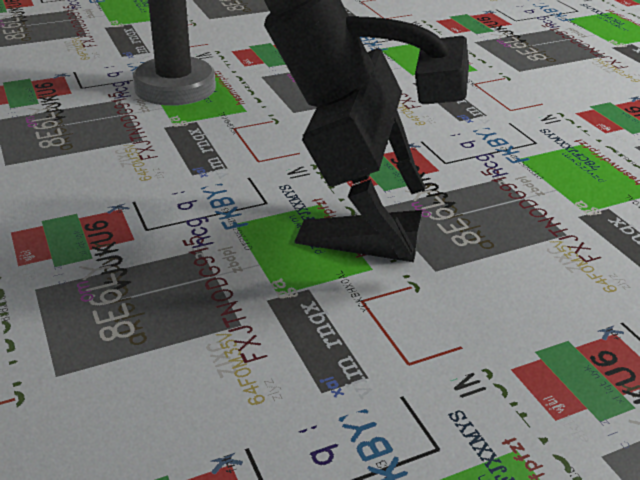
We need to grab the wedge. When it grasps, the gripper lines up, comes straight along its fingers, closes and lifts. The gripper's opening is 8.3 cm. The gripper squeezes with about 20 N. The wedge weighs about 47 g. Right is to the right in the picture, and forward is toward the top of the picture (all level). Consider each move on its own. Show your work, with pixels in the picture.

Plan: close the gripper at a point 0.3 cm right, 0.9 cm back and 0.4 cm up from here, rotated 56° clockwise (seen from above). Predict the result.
Open fingertips: (370, 232) and (463, 212)
Their height above the table: 3.1 cm
Way in: clear.
The fingers overlap it by 0.2 cm from their tips.
They meet a corner or a slope.
That's too steep for friction to hold.
Answer: It slips out of the fingers as they lift.

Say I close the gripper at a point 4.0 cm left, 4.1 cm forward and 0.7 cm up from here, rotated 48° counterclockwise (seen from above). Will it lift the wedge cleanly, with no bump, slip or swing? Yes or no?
Open fingertips: (332, 162) and (393, 206)
Their height above the table: 3.5 cm
Way in: clear.
Between the pads: nothing. They close 0.9 cm short of it.
Answer: No
